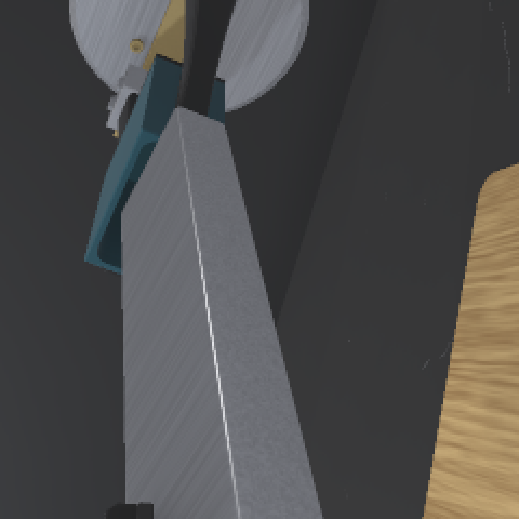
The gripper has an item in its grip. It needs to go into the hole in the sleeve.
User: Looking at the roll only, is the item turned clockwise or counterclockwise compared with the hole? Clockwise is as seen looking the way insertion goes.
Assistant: Clockwise
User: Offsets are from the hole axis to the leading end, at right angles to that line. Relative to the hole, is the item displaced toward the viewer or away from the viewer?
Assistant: Toward the viewer
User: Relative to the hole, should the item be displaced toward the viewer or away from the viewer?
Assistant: Away from the viewer
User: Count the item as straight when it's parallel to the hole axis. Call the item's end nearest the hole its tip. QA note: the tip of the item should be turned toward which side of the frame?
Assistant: Right
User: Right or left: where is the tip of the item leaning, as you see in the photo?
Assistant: left
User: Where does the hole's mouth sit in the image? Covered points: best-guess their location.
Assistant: (151, 212)
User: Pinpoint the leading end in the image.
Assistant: (171, 172)
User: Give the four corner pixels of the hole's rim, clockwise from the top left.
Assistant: (146, 137), (214, 163), (156, 282), (92, 258)
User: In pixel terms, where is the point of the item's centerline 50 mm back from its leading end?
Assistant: (189, 317)
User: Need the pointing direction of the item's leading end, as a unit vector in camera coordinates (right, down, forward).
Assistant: [-0.03, -0.48, 0.87]
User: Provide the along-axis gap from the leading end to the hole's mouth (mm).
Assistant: 1.2 mm
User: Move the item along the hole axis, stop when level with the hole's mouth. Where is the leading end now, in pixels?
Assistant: (172, 169)
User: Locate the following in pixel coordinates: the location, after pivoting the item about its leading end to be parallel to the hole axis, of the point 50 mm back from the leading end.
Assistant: (155, 313)
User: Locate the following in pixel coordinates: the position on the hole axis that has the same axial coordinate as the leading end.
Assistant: (151, 215)
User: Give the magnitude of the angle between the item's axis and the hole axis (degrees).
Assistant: 7 degrees
